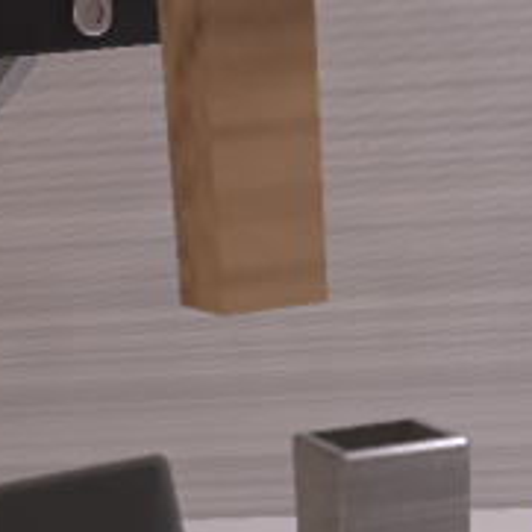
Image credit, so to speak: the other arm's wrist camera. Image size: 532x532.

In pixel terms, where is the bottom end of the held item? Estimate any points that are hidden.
(253, 304)
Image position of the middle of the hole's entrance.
(378, 434)
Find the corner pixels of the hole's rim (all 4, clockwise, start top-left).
(307, 433), (409, 419), (452, 436), (346, 451)
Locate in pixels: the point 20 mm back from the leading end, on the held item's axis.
(237, 41)
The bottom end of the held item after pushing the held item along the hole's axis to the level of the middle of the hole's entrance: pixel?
(261, 441)
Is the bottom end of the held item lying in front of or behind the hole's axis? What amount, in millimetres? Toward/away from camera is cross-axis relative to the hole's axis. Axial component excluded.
behind, 0.6 mm
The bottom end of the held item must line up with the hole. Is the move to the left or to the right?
right
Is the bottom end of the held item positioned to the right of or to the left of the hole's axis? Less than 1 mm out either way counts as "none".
left
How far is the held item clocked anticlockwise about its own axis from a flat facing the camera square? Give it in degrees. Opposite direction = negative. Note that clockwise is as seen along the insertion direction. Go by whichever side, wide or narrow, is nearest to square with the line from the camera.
23
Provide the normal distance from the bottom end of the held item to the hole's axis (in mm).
10.4 mm
